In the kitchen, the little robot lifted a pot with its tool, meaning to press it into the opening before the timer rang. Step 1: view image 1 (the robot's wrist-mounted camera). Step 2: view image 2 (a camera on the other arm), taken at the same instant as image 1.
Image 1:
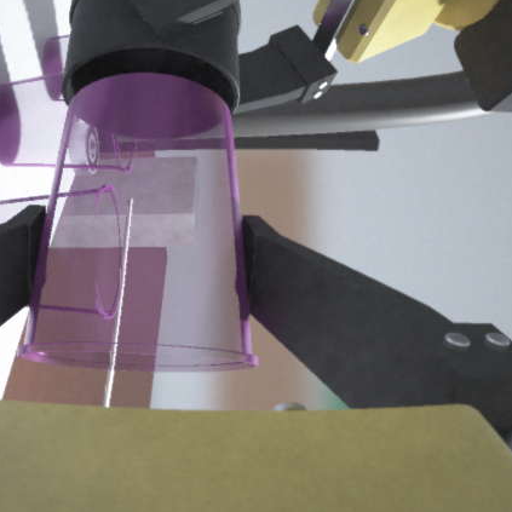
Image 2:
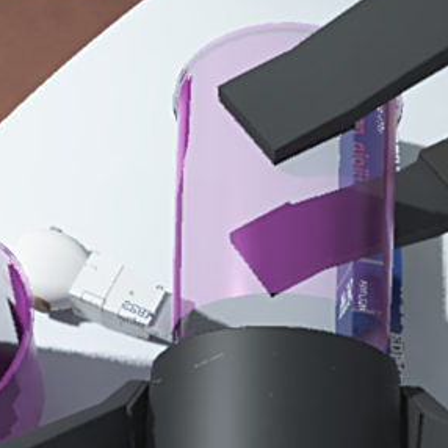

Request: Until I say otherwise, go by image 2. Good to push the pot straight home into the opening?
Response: Yes. It's lined up and straight, so push it straight in.
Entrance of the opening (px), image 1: [150, 99]
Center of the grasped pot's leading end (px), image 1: [149, 119]
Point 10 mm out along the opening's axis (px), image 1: [148, 127]
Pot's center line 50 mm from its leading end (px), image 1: [140, 284]
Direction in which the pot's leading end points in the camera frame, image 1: [0.03, -0.97, 0.24]
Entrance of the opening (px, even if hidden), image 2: [275, 375]
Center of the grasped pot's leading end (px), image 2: [280, 342]
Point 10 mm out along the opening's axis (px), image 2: [276, 334]
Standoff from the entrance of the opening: 8.1 mm
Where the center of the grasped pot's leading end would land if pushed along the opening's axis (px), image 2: [279, 375]
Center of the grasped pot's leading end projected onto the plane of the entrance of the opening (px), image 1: [150, 97]
